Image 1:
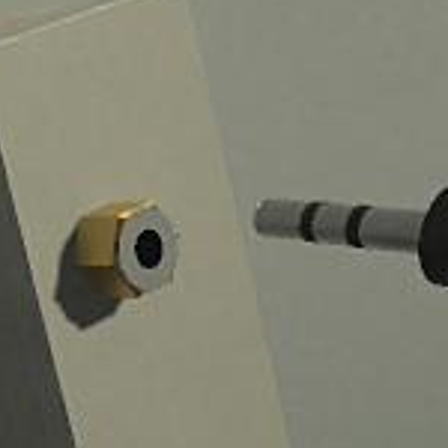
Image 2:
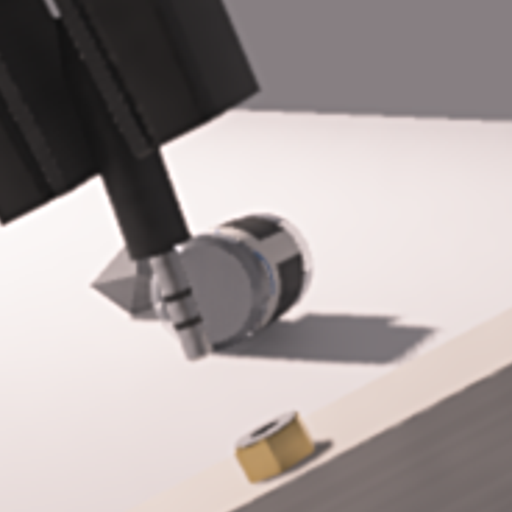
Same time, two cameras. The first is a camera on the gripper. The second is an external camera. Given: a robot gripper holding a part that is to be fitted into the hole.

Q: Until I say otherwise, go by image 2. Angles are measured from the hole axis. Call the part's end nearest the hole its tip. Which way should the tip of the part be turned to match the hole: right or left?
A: Right
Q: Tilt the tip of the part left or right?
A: Right
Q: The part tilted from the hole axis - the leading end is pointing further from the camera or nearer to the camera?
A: Further
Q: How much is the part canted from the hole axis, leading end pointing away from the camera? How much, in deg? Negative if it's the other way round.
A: 2
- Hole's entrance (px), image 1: (148, 249)
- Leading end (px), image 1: (261, 216)
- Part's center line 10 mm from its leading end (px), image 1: (390, 229)
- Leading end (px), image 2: (200, 358)
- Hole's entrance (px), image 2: (264, 429)
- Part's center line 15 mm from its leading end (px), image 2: (158, 241)
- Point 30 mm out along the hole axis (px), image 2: (147, 209)
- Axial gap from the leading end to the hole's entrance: 11.2 mm
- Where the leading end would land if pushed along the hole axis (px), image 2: (244, 439)
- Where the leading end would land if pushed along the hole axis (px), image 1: (144, 221)
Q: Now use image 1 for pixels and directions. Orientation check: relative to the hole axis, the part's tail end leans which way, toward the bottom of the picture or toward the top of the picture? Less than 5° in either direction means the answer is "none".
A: Down
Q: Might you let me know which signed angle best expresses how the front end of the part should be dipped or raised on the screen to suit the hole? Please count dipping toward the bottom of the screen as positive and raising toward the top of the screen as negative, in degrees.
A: +8°
